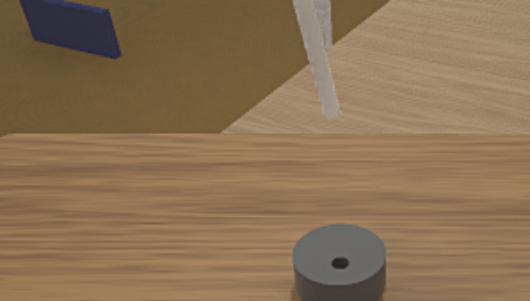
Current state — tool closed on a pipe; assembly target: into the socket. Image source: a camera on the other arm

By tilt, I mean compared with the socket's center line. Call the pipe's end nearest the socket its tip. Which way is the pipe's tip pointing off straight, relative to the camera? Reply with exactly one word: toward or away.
away
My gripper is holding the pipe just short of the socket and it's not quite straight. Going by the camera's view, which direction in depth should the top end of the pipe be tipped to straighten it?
Away from the camera
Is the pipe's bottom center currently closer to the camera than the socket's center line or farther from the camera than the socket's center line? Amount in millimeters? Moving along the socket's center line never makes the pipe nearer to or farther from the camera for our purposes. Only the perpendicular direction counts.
0.5 mm closer
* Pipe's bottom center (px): (332, 113)
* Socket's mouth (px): (340, 263)
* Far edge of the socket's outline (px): (340, 257)
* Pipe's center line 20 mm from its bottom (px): (321, 73)
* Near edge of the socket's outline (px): (340, 269)
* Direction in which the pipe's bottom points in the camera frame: [0.18, 0.65, 0.74]
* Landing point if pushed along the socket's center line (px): (339, 263)
